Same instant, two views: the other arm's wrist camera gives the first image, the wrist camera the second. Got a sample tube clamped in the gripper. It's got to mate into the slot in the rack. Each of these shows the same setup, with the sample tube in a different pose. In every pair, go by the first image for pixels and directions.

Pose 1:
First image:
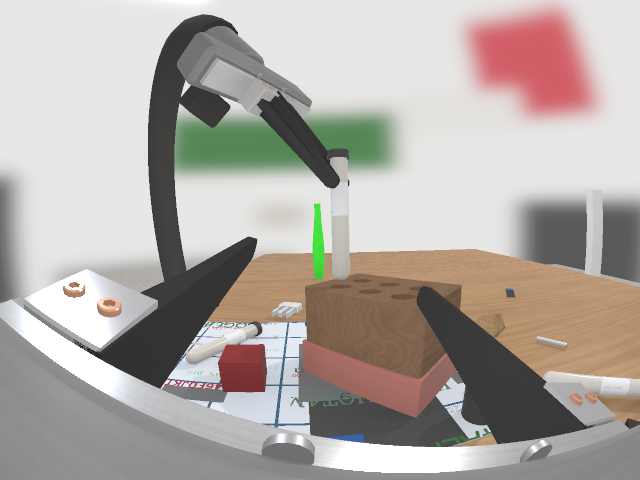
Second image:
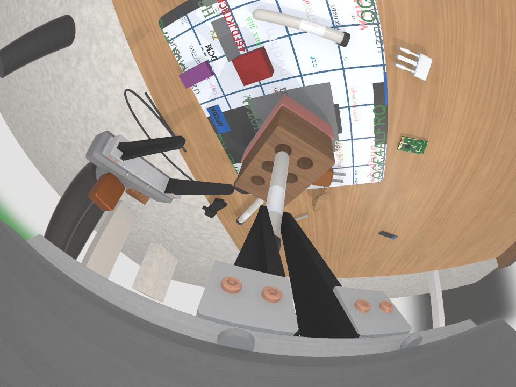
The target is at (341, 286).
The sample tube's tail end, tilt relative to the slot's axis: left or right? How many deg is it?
0°

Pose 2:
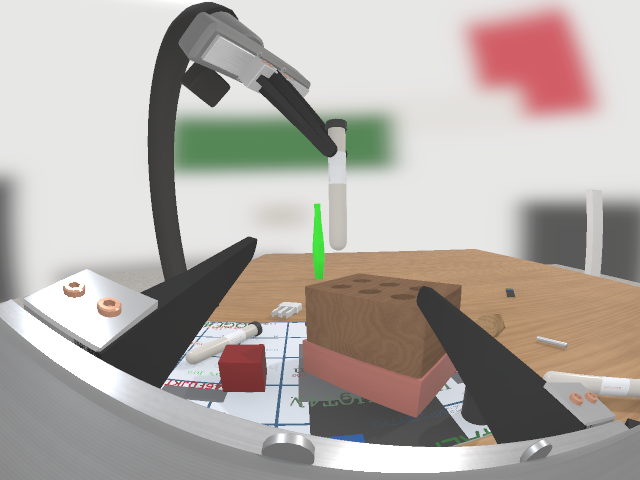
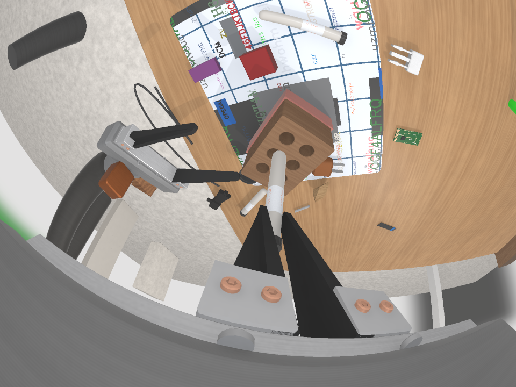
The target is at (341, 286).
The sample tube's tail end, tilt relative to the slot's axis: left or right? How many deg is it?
Right, 1°

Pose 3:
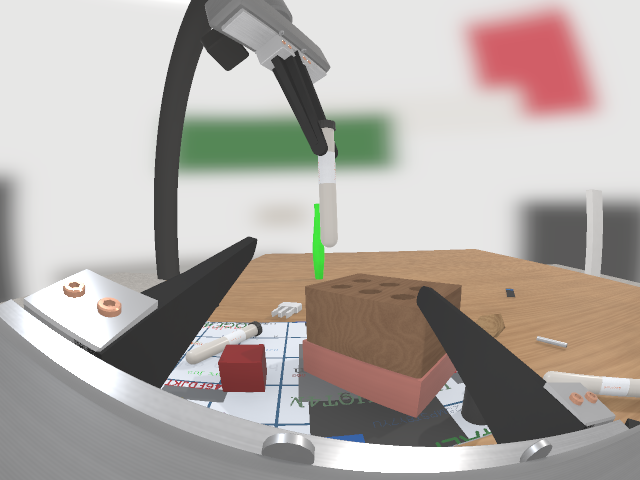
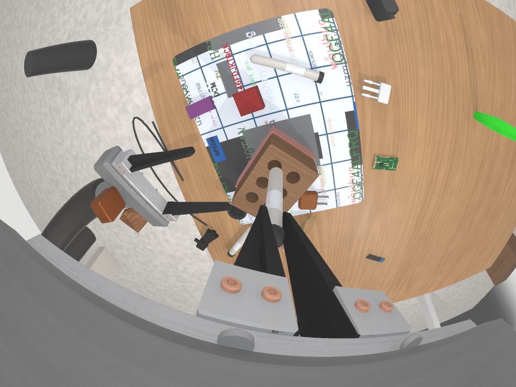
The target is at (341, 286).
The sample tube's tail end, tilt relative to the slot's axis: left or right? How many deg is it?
Left, 1°

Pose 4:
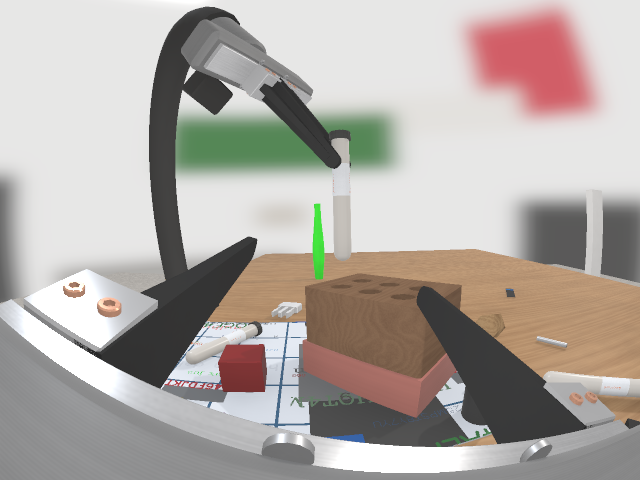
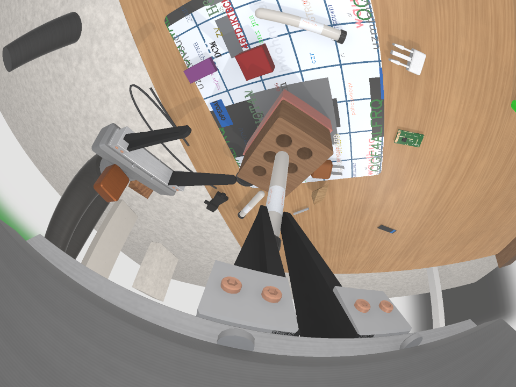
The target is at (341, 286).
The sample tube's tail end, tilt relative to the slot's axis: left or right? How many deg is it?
0°

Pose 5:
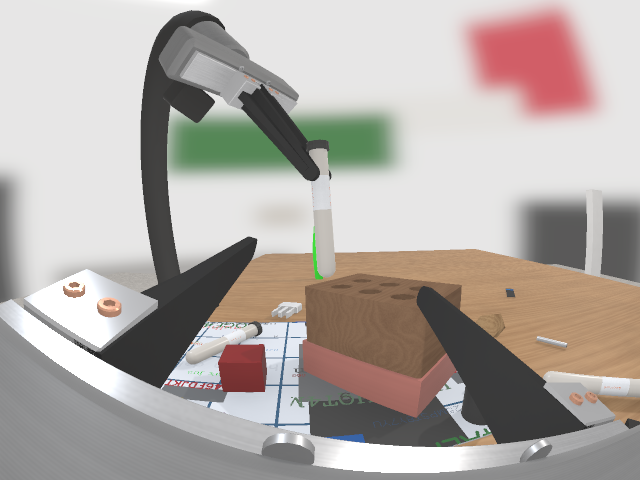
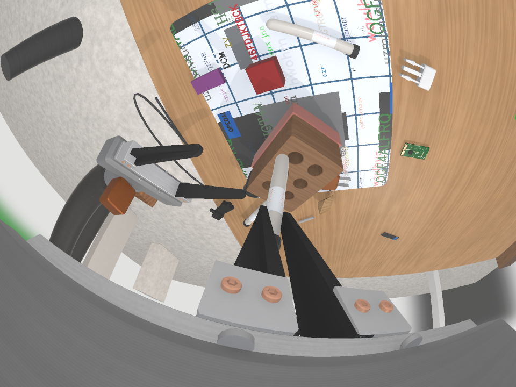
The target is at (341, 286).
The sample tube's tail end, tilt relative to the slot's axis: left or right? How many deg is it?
Left, 3°
